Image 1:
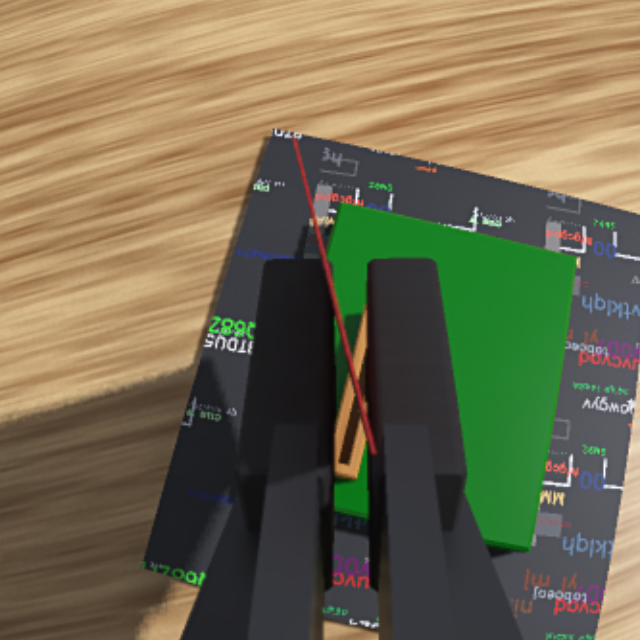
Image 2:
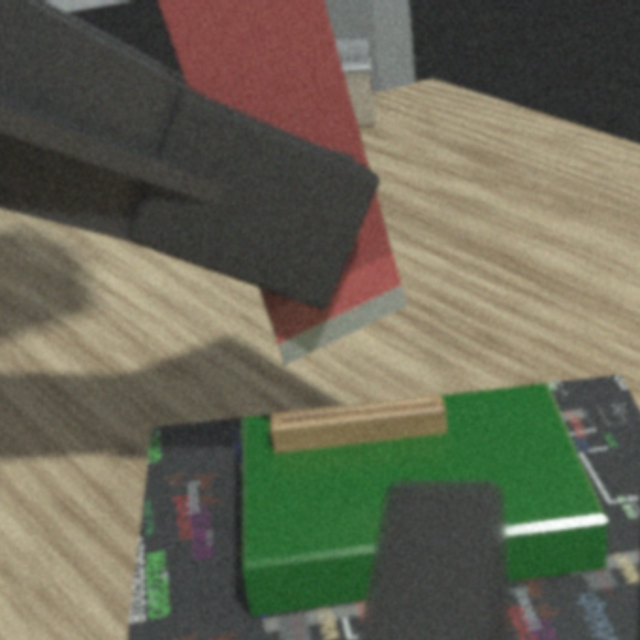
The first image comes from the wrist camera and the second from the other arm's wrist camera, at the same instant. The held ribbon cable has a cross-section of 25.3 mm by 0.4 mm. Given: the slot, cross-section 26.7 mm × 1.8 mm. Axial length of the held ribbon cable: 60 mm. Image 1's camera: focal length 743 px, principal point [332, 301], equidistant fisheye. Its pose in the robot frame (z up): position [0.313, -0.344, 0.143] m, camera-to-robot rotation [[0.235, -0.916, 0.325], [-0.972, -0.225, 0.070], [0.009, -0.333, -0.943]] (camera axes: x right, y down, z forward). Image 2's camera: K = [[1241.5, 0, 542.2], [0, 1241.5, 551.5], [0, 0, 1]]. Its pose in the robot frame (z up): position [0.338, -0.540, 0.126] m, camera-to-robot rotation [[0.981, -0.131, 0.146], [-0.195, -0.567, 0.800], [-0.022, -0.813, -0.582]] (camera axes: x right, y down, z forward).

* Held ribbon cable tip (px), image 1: [348, 366]
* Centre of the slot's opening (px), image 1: [361, 388]
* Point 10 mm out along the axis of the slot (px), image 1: [364, 375]
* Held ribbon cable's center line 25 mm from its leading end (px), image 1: [344, 346]
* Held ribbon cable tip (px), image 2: [347, 334]
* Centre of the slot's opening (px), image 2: [357, 410]
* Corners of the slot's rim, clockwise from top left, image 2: [281, 416], [431, 399], [432, 404], [281, 421]
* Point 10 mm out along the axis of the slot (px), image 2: [351, 359]
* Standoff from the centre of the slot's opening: 13.6 mm
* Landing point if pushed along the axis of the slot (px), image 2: [356, 403]
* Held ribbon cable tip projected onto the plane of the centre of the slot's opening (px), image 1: [346, 385]
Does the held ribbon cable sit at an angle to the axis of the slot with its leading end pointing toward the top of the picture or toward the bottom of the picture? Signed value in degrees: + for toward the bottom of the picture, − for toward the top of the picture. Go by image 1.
-9
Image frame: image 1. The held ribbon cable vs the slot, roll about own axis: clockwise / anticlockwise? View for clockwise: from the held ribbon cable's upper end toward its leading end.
Anticlockwise
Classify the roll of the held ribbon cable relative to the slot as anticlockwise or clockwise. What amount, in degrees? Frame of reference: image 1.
27 deg anticlockwise
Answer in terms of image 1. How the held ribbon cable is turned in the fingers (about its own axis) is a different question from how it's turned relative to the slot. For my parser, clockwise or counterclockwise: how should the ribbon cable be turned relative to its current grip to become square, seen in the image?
clockwise
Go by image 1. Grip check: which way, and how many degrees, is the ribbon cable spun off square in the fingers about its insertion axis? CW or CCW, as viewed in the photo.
CCW 14°
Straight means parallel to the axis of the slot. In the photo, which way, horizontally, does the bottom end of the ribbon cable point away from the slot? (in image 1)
Right
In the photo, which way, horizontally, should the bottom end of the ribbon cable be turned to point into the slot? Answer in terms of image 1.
Left
